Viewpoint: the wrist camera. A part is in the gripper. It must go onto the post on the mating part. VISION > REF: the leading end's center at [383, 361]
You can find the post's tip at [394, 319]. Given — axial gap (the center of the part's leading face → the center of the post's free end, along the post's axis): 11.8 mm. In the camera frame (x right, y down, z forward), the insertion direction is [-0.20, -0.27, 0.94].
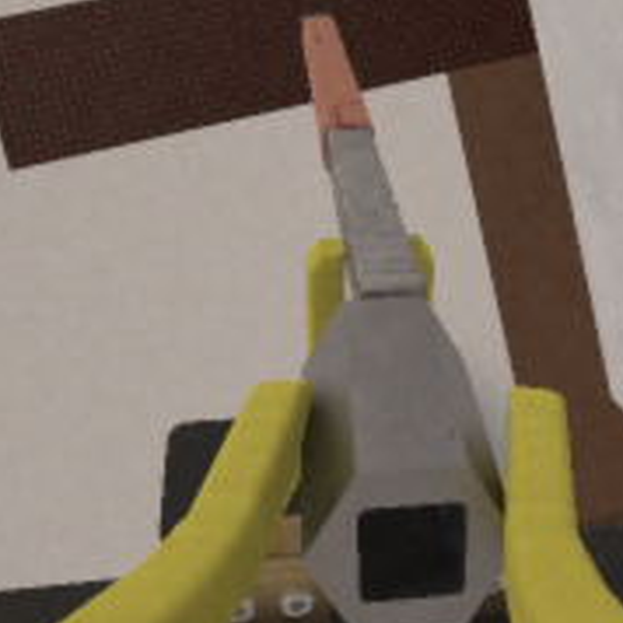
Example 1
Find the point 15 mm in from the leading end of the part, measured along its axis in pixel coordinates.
[398, 458]
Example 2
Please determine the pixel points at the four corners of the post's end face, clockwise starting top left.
[360, 291], [427, 287], [426, 347], [361, 352]
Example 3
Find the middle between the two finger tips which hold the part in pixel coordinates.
[409, 405]
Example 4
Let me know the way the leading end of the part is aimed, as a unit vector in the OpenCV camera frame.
[-0.17, -0.27, 0.95]
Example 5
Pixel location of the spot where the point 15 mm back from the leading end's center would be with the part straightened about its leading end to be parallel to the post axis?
[405, 457]
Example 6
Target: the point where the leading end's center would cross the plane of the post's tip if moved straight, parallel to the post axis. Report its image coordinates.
[371, 304]
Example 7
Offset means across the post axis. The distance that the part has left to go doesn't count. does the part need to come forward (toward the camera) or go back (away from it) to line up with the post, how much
back, 2.2 mm
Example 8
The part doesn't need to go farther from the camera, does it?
Yes, it does.
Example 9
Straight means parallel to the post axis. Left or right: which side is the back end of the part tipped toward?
Left
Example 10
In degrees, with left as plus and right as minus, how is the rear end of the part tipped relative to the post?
+2°
